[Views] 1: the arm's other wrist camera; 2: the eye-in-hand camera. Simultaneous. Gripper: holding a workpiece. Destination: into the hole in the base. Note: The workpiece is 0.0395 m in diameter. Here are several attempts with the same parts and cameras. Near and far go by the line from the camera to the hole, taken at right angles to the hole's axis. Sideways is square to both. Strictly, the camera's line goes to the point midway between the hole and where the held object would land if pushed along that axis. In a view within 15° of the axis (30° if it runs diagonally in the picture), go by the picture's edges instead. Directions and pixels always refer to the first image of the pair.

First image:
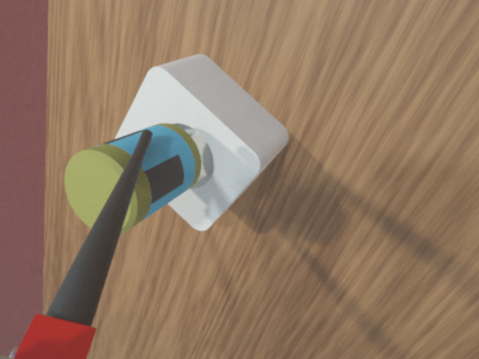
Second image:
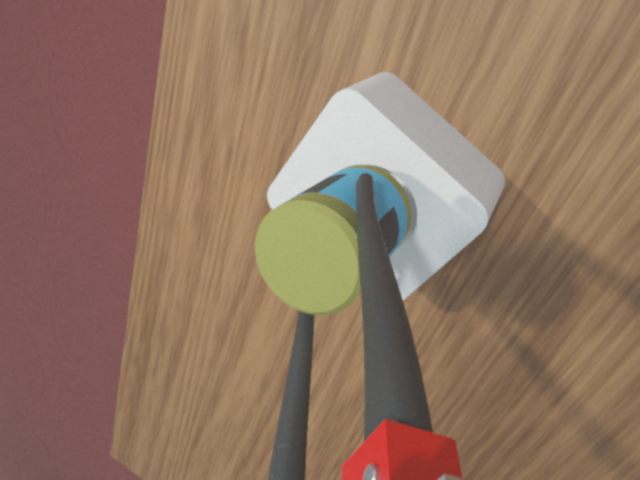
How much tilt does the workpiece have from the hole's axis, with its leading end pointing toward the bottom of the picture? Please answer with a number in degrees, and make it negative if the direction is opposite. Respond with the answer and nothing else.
3

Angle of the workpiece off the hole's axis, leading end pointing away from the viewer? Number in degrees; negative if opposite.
5

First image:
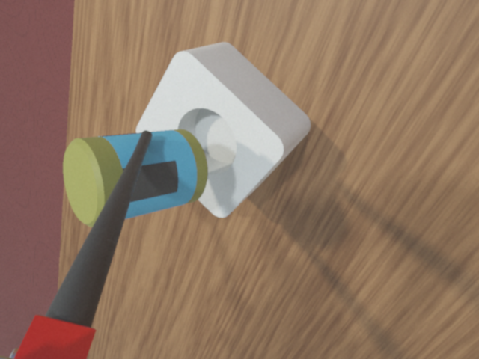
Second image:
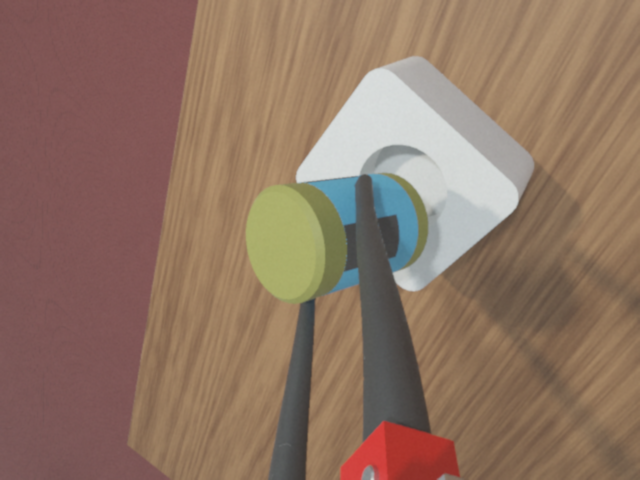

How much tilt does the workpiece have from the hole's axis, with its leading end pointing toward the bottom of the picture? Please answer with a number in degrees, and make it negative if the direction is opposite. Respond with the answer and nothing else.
18

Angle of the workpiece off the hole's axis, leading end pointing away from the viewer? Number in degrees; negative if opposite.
-10

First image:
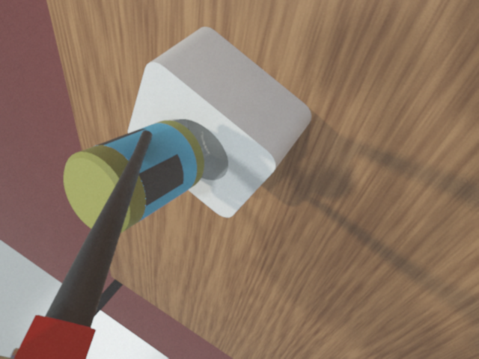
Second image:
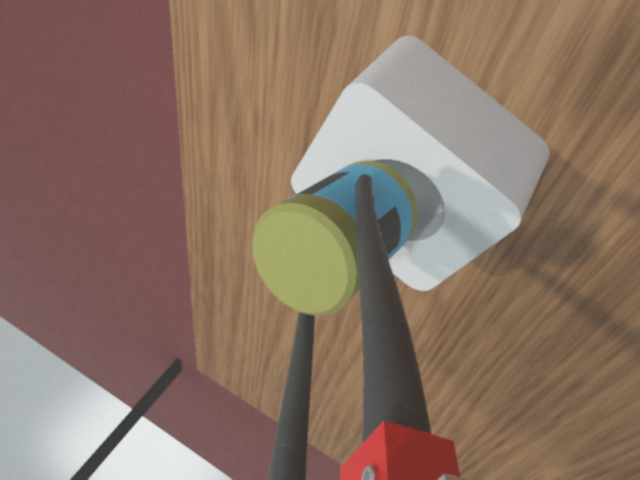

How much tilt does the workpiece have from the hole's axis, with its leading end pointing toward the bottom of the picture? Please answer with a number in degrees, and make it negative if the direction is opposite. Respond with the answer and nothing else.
12

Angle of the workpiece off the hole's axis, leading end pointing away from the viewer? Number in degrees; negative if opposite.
14

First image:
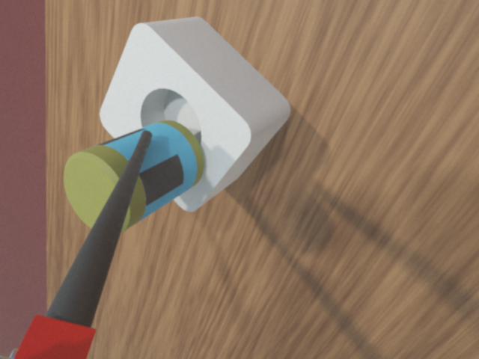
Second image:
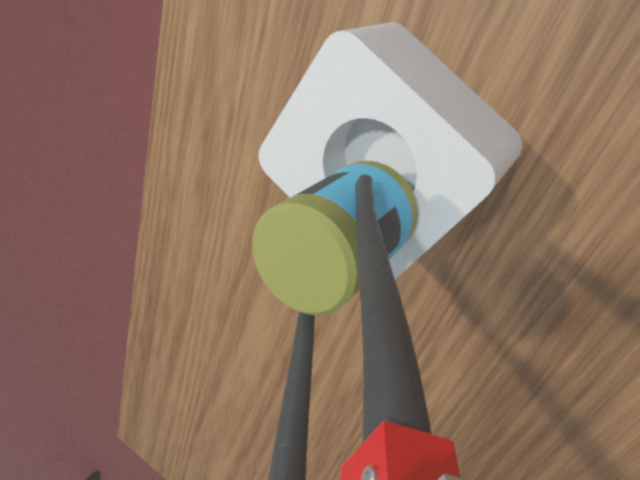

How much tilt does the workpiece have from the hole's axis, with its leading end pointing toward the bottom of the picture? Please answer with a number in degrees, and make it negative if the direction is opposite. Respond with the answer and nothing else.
1

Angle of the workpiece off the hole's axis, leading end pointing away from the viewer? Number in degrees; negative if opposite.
1

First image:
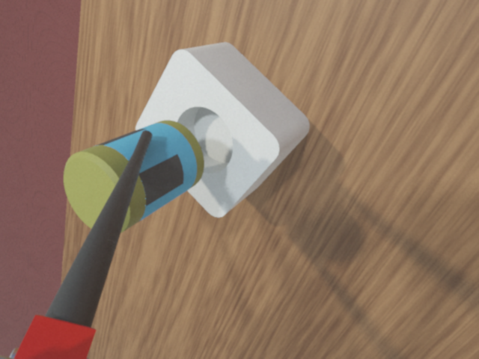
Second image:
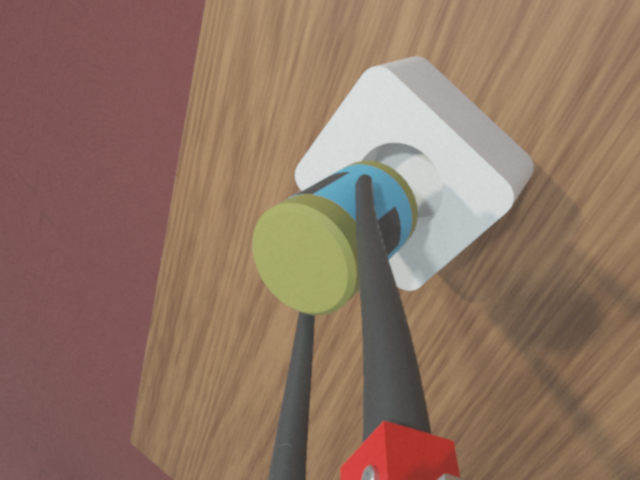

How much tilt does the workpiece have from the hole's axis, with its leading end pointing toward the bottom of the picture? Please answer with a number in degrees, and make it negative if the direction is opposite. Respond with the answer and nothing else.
0

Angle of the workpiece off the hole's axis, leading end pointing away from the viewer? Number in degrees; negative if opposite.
0

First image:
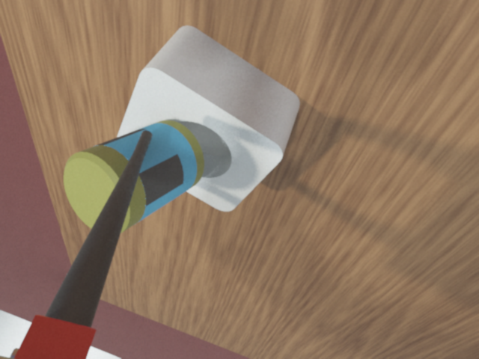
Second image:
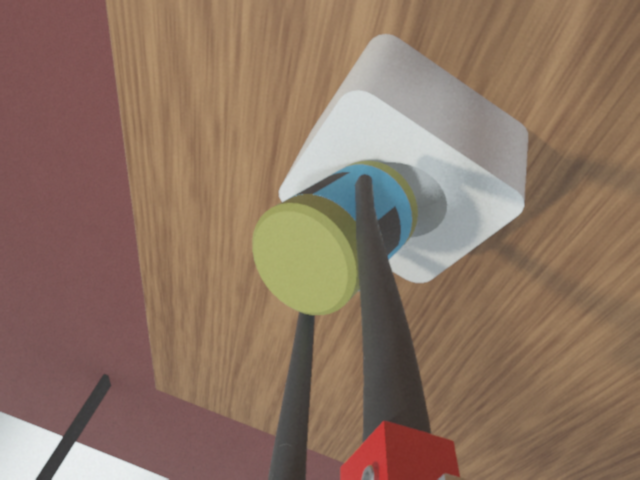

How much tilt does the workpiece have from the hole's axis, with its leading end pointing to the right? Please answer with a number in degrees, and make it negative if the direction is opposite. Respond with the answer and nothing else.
21

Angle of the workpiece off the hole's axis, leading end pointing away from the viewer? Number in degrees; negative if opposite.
11
